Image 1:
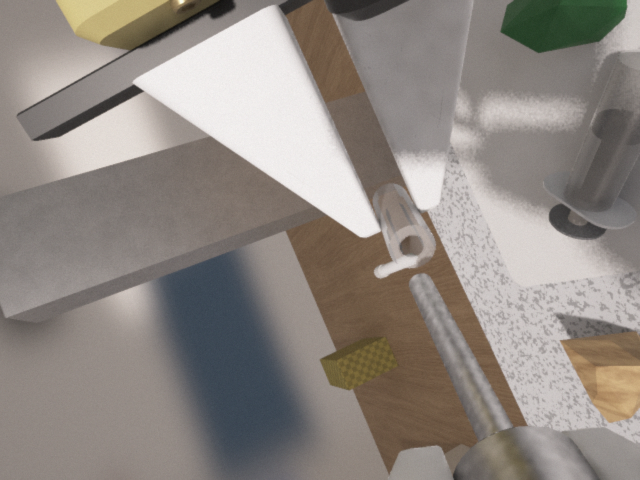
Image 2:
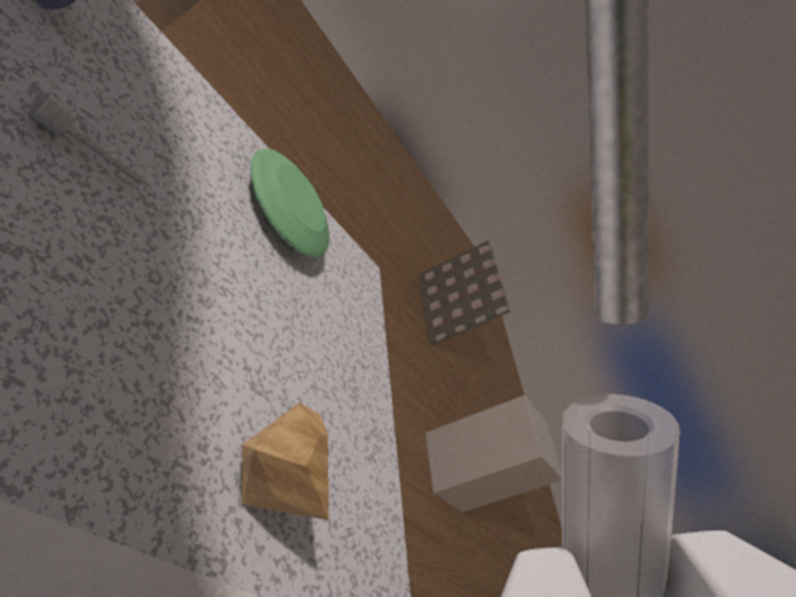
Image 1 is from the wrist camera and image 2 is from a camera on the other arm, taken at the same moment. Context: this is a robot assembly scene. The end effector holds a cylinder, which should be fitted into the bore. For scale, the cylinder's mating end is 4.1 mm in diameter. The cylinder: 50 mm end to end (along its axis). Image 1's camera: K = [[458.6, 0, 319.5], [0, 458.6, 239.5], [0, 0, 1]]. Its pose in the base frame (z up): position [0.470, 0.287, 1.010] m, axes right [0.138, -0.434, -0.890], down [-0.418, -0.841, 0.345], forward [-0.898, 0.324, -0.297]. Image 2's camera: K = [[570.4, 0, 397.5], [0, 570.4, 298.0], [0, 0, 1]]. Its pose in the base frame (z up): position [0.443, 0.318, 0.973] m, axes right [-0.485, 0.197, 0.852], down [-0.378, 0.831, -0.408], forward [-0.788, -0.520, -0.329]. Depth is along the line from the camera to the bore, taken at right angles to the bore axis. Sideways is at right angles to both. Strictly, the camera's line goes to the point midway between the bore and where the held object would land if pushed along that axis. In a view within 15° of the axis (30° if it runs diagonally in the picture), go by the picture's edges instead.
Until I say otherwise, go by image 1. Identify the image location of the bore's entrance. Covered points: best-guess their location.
(412, 247)
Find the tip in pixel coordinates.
(420, 283)
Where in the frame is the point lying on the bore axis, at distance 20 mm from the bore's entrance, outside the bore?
(437, 300)
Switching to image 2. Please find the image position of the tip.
(621, 314)
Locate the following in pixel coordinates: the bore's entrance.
(618, 422)
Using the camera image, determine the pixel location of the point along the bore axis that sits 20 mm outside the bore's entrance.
(628, 170)
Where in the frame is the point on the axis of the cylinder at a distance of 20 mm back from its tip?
(617, 48)
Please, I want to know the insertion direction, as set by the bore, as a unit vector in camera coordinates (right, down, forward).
[0.10, 0.93, 0.35]
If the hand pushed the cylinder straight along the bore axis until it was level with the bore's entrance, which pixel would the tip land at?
(618, 399)
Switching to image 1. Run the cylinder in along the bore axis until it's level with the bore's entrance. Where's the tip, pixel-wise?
(412, 264)
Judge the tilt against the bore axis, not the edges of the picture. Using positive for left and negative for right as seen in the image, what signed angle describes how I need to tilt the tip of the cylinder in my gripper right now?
-2°
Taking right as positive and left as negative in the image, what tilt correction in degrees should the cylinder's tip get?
2°
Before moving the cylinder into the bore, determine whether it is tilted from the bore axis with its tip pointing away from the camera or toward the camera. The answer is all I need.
toward
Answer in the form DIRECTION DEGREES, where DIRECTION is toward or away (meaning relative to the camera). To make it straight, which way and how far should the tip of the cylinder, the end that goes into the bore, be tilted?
away 3
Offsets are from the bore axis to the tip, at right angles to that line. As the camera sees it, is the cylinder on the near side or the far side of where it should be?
the far side
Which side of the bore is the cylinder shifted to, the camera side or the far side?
The far side, 3.4 mm.
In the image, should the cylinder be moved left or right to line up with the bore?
Right
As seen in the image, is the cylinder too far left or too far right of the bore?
Too far left
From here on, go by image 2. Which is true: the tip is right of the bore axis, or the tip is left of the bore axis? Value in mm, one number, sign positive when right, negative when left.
-0.1
